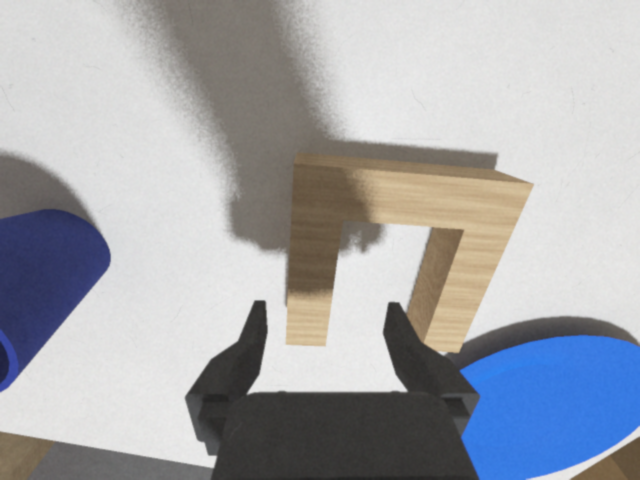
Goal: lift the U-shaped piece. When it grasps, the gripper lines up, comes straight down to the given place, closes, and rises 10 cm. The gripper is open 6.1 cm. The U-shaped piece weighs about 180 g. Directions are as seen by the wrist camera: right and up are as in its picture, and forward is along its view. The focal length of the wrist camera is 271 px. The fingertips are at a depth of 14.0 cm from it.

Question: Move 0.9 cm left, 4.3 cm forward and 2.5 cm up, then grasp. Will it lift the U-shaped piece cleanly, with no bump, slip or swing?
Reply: Yes.

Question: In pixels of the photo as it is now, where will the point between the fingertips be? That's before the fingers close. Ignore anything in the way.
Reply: (312, 262)
